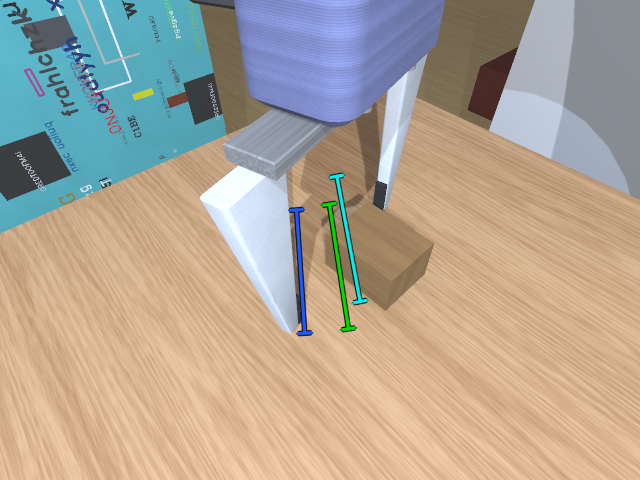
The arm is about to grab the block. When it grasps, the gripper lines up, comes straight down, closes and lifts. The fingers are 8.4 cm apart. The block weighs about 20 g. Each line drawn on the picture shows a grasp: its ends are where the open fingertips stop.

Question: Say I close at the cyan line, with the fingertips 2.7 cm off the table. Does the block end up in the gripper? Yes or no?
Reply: No
